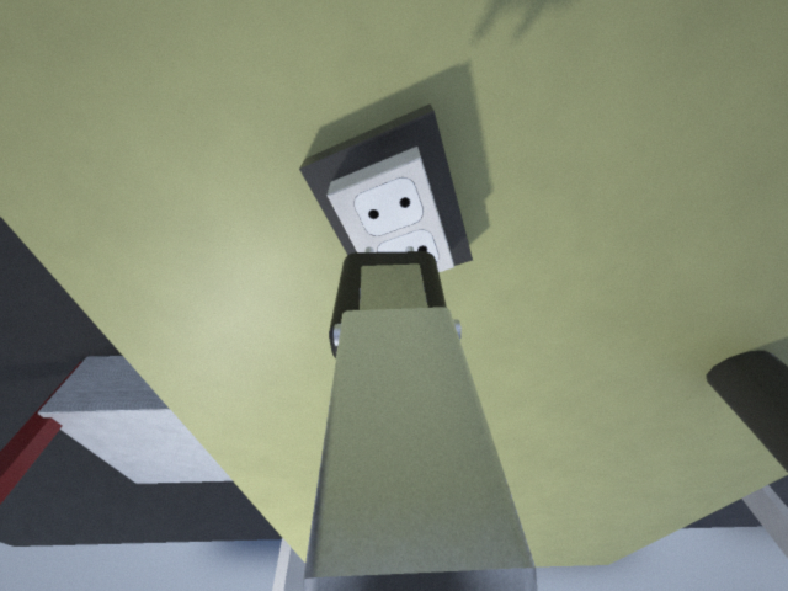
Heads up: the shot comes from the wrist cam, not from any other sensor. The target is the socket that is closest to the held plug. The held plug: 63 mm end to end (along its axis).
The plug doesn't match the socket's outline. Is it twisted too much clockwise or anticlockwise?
clockwise

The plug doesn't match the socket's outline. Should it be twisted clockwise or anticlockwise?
anticlockwise

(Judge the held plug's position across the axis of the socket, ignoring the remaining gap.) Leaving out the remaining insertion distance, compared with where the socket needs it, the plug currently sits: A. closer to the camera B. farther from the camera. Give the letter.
B

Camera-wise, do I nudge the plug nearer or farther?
nearer
